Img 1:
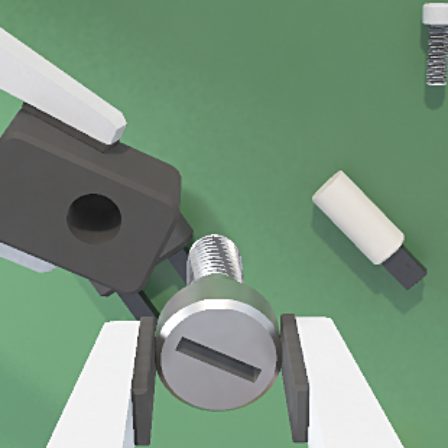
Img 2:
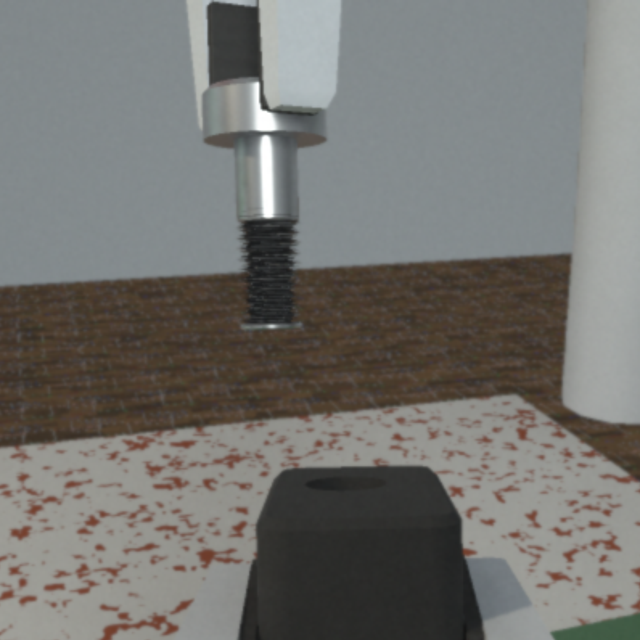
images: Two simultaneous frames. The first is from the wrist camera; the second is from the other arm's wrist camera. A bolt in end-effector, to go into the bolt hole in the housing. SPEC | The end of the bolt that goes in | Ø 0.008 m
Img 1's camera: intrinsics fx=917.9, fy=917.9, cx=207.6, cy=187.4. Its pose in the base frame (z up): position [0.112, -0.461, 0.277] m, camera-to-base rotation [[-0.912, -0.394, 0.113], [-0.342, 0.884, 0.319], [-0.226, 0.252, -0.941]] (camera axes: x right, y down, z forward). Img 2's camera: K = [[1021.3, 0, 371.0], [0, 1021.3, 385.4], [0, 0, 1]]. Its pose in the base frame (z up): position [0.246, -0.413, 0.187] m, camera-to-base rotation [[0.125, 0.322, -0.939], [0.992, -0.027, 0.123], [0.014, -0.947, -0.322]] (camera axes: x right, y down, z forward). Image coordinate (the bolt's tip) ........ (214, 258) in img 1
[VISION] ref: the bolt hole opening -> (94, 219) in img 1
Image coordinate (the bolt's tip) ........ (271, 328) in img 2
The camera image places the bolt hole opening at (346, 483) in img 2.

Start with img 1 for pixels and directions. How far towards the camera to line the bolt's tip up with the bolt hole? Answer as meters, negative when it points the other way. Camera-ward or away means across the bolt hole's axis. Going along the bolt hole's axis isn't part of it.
-0.003
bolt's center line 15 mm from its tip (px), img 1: (216, 304)
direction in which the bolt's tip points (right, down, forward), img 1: [-0.01, -0.34, 0.94]
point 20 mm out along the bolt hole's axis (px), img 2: (342, 300)
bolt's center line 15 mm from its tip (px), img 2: (267, 207)
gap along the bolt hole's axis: 0.017 m
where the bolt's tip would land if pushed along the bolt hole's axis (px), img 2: (274, 461)
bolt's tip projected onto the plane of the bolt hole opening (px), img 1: (212, 215)
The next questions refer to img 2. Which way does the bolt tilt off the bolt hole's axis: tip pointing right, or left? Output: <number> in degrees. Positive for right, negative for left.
0
